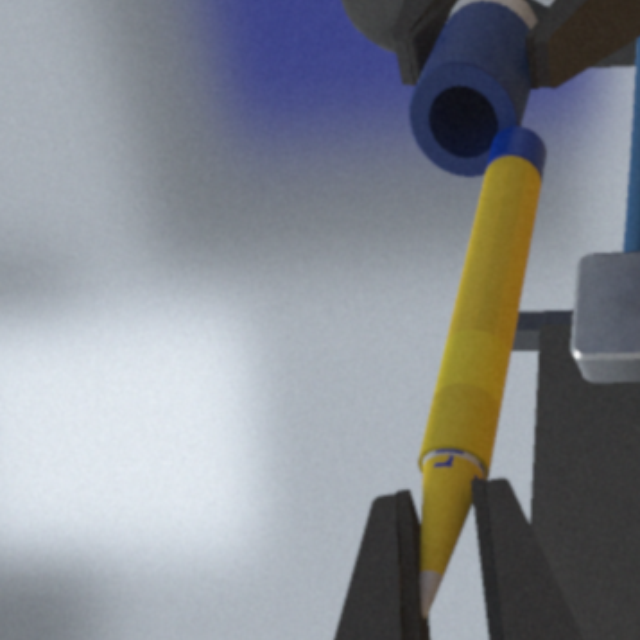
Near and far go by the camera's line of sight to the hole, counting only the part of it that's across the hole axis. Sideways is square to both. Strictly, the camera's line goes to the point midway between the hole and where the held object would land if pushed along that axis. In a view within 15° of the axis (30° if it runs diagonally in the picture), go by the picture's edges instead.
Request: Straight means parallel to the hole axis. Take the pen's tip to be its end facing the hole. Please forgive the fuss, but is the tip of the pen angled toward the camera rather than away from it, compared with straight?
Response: Yes
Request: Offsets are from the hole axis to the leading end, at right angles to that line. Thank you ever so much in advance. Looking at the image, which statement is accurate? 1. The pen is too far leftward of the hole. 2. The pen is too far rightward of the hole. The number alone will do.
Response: 2
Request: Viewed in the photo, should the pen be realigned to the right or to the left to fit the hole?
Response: Left
